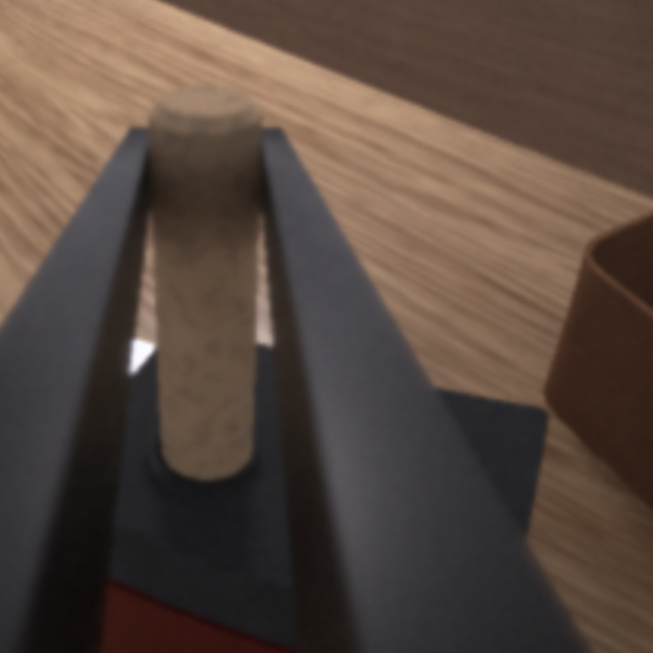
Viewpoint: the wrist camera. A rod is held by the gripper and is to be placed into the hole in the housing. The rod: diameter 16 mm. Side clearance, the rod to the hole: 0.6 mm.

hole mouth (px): (202, 446)
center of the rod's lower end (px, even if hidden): (207, 453)
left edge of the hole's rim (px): (156, 446)
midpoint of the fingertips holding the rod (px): (206, 151)
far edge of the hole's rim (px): (201, 413)
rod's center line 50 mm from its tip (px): (205, 224)
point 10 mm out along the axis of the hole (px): (201, 412)
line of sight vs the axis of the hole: 39°
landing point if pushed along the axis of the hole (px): (207, 460)
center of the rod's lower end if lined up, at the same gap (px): (202, 439)
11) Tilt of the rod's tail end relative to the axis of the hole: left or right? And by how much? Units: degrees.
right, 1°
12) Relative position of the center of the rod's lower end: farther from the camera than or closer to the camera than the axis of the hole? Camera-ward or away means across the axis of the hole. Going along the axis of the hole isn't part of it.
closer
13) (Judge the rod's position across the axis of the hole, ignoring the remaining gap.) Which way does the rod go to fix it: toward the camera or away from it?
Away from the camera, 4 mm.
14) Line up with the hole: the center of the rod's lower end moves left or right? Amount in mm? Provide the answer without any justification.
left, 1 mm
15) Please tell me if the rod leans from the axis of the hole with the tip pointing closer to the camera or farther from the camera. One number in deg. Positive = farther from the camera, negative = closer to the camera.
-5
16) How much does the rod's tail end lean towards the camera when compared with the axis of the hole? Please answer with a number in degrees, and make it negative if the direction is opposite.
-5
